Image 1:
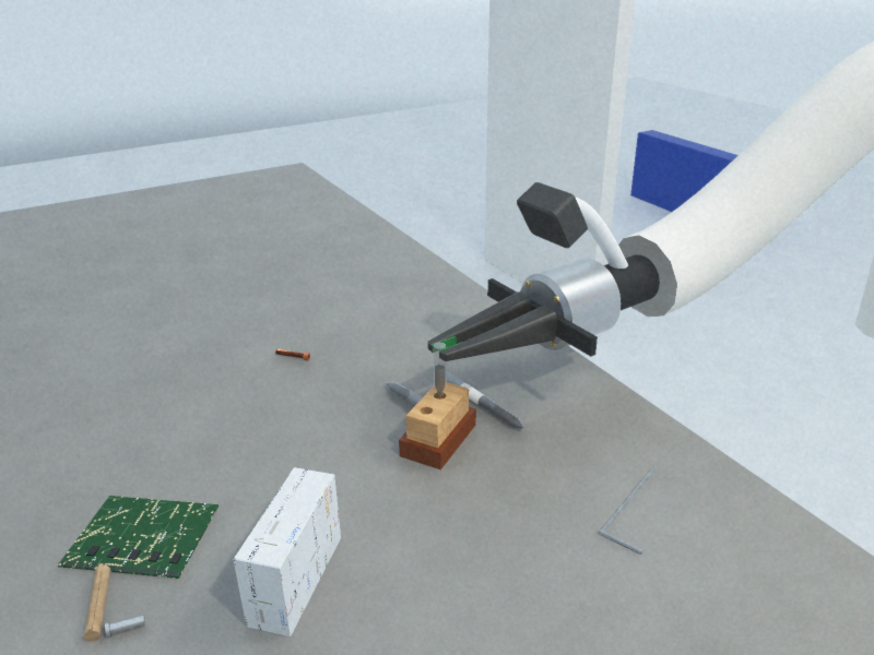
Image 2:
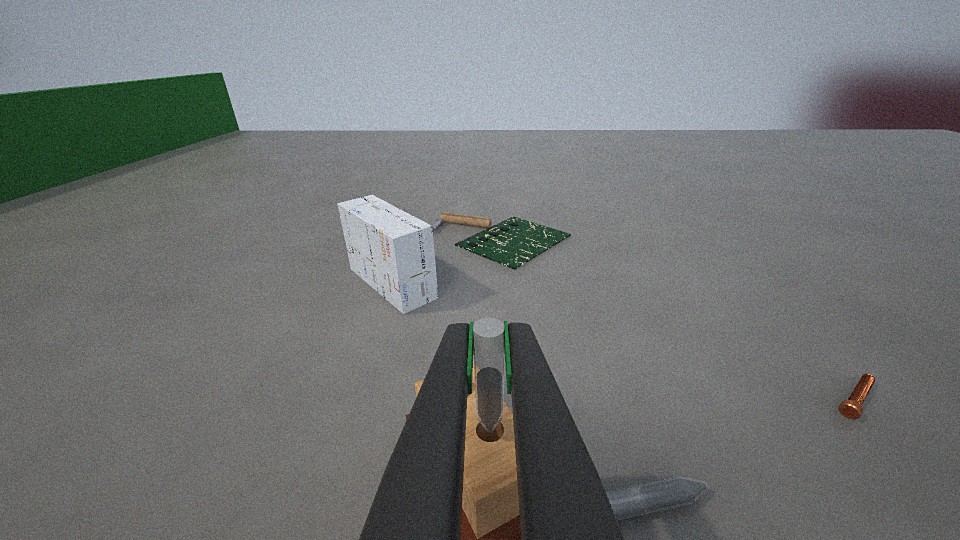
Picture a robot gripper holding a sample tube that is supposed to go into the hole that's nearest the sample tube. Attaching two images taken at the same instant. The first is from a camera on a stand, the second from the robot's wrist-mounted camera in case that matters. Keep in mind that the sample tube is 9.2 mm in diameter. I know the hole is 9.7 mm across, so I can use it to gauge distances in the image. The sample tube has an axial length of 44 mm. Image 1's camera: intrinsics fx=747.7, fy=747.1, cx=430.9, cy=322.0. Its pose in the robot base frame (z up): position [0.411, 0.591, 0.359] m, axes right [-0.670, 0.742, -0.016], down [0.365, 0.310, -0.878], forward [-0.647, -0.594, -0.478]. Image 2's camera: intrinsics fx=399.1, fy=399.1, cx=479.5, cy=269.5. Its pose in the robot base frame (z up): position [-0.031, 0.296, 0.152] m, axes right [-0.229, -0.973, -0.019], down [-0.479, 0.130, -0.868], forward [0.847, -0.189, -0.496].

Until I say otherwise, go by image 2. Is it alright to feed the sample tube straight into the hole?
Yes. It's lined up and straight, so slide it straight in.
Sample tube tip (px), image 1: (440, 395)
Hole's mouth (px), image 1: (439, 395)
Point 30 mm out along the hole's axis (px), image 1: (439, 362)
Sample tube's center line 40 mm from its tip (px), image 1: (439, 350)
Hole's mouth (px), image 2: (490, 429)
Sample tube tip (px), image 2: (489, 430)
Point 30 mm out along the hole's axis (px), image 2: (489, 364)
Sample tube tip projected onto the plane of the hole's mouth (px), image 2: (489, 430)
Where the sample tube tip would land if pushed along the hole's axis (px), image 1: (440, 395)
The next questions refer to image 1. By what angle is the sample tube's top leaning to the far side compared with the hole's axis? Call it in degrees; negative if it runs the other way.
0
